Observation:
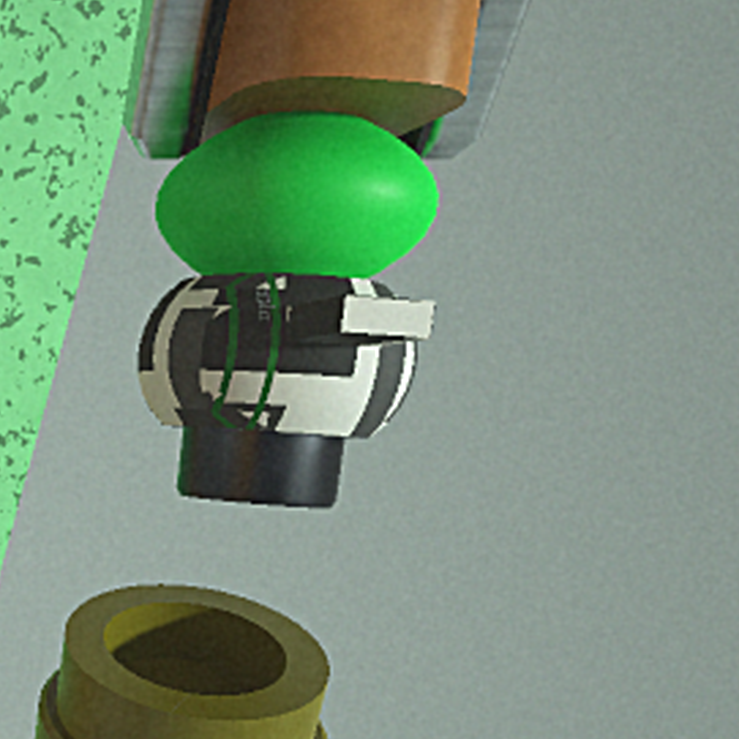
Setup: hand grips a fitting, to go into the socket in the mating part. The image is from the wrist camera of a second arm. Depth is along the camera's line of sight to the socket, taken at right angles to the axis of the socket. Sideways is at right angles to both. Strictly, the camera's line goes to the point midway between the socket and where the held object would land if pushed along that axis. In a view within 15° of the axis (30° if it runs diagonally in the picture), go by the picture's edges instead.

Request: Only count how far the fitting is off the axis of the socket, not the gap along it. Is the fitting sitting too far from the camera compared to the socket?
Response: Yes

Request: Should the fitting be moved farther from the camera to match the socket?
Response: No

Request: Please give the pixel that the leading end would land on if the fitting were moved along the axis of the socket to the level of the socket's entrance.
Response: [234, 598]

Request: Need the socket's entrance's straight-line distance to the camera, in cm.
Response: 10.6 cm

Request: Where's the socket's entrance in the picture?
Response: [193, 645]

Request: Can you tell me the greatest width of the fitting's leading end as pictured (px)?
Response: 152 px

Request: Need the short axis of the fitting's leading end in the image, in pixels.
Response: 6 px

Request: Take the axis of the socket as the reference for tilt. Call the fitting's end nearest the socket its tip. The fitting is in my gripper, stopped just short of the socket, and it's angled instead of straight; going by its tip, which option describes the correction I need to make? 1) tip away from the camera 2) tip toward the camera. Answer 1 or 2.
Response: 1

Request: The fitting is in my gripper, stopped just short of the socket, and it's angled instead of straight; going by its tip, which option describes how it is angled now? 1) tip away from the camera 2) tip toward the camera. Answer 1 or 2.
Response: 2

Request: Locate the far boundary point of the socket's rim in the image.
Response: [202, 605]

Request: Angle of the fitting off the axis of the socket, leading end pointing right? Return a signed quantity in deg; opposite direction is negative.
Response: 4

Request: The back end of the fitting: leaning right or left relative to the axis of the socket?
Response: Left

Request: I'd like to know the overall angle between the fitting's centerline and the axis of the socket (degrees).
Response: 21°
